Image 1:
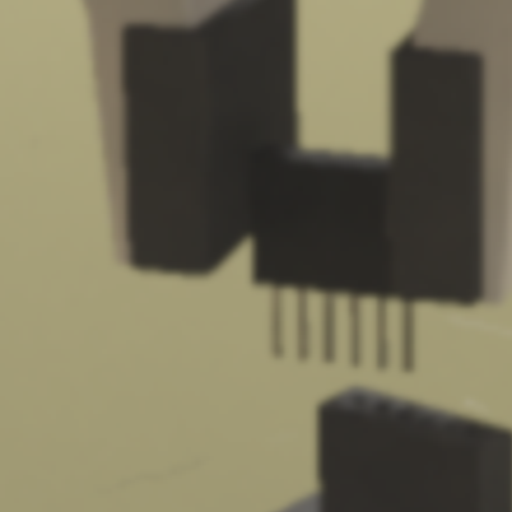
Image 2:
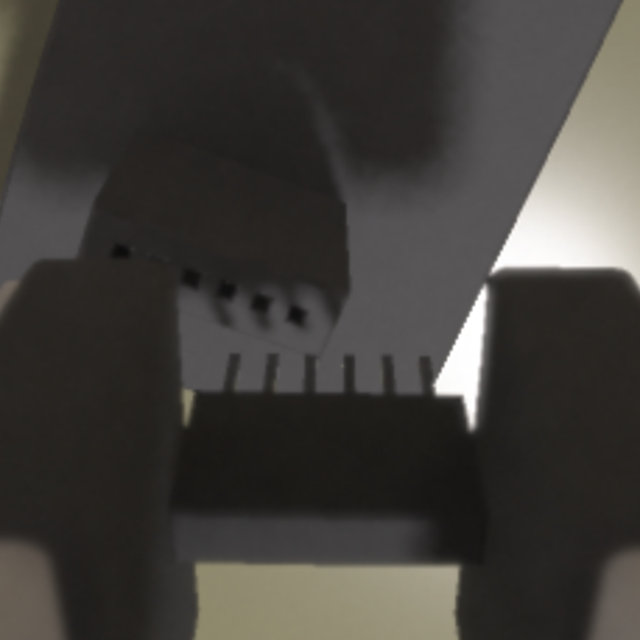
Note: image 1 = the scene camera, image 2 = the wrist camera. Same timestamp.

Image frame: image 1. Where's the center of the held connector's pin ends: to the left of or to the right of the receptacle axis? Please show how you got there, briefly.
Leading end at (342, 363), receptacle at (415, 414)
Gap along the axis ≈ 2.4 mm
Pushed straight in, it lands at (343, 388)
Its miss has a component of 71.2 px to the left
Scale that way ≈ 10.99 px/mm
Offset = 71.2 / 10.99 = 6.5 mm
Final answer: Left
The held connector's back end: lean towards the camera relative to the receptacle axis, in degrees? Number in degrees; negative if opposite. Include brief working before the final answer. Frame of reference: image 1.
If it were straight, the held connector would be seen about 68° from end-on
It's seen about 68° from end-on
Its back end leans 68 - 68 = 0°
Final answer: 0
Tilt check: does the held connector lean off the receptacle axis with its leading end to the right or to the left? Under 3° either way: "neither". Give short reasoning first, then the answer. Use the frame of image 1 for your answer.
Leading end at (342, 363)
20 mm back along its center line: (340, 156)
If it were straight, that would be at (338, 155)
The difference has a component of 1.9 px to the right
At about 11.1 px/mm, that's 1.9 / 11.1 = 0.2 mm
Its back end leans asin(0.2 / 20) = 1° that way, so its leading end points to the left
Final answer: neither
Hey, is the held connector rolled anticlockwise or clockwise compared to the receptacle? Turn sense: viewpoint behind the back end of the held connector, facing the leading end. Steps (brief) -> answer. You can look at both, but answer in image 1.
Across its leading end, its midline runs from (273, 355) to (412, 371)
Matched to the receptacle, that would run from (286, 346) to (400, 381)
So it's rolled about 21° anticlockwise
Final answer: Anticlockwise
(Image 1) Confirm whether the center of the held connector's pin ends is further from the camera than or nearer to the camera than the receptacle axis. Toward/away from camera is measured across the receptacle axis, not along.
Further
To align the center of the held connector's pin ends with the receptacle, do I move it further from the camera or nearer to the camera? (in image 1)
Nearer
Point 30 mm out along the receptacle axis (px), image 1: (410, 95)
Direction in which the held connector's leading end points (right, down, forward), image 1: [0.01, 0.96, 0.27]
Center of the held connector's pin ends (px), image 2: (329, 359)
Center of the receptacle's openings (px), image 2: (208, 285)
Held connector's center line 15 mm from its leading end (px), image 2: (328, 486)
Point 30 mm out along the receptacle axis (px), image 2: (144, 574)
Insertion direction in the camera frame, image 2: [-0.03, -0.45, 0.89]
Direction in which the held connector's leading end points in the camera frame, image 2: [-0.02, -0.44, 0.90]
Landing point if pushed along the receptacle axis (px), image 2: (329, 342)
